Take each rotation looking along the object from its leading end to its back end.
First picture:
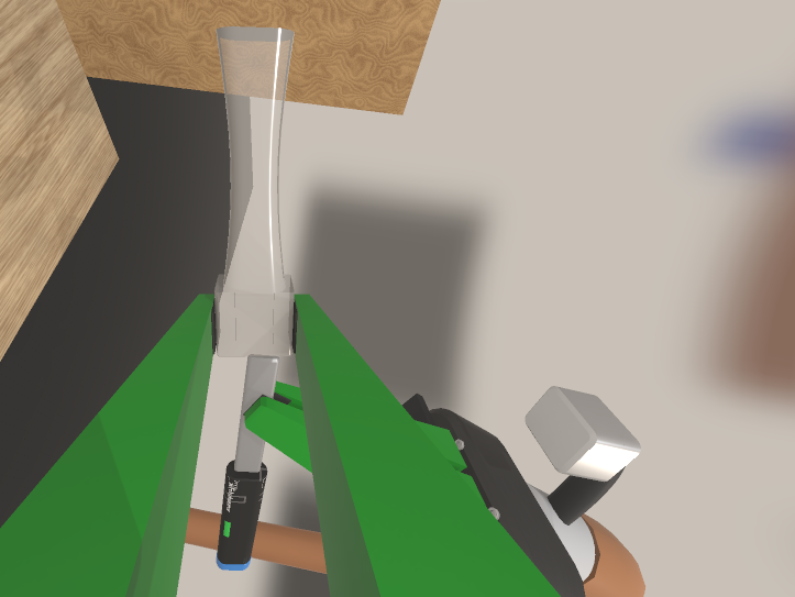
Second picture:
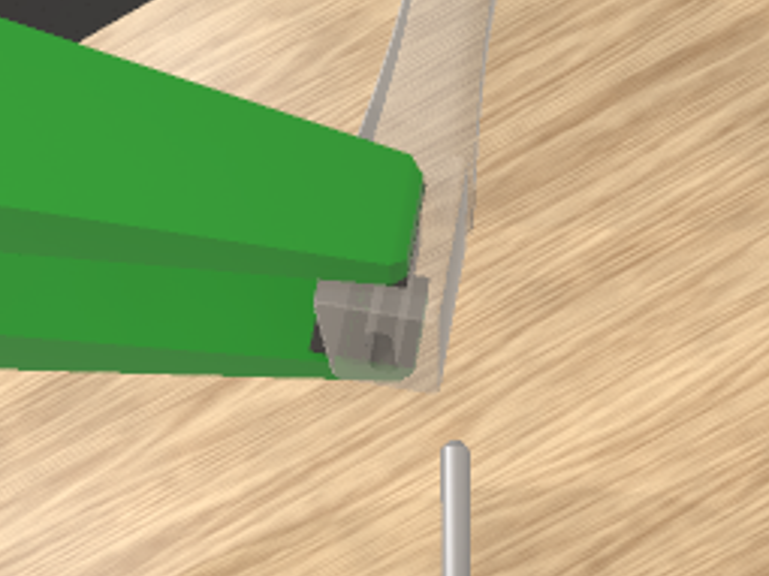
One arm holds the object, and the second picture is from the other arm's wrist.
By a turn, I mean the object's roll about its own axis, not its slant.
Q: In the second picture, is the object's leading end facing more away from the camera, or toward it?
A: toward
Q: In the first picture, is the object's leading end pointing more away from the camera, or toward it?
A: away
